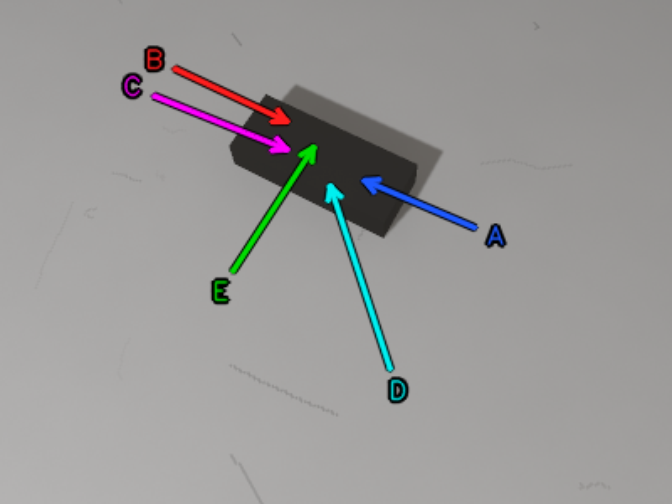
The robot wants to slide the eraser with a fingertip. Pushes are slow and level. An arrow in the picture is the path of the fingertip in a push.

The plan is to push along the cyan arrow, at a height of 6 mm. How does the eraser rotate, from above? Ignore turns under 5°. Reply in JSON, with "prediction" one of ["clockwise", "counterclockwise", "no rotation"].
{"prediction": "counterclockwise"}
